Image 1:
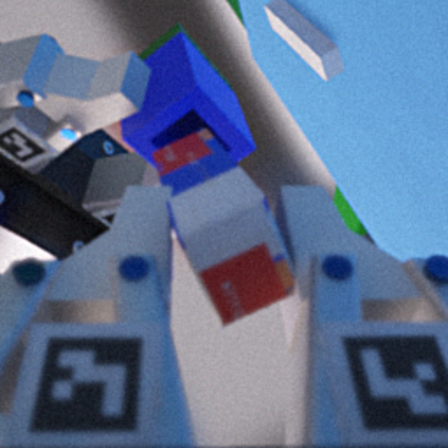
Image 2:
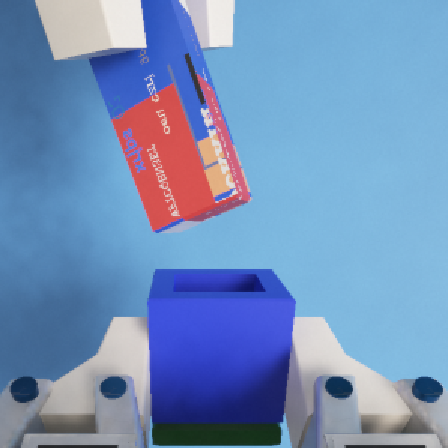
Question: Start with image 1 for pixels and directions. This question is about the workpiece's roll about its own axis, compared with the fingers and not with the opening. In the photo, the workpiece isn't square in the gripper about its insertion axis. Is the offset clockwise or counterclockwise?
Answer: Counterclockwise
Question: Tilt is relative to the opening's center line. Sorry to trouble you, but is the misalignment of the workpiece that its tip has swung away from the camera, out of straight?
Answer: Yes
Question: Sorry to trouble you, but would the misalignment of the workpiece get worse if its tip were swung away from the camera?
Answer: Yes
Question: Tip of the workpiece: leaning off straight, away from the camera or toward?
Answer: Away
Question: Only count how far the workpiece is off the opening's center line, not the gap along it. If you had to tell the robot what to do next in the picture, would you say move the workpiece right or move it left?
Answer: I'd say move it right.
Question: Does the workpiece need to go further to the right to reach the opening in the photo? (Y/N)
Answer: Y
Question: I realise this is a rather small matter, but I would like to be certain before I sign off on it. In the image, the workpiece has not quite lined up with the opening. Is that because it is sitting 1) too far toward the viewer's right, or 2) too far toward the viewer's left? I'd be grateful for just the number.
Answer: 2
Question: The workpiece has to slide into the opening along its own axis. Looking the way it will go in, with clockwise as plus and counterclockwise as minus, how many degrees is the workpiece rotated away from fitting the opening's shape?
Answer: +17.5°
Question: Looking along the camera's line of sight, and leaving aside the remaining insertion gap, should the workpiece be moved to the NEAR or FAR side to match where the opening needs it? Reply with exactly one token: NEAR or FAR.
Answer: FAR
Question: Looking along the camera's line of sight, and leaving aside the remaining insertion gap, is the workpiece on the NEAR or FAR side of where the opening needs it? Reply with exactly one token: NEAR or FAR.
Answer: NEAR
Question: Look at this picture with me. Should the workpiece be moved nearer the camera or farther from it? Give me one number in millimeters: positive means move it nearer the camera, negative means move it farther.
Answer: -2.5 mm
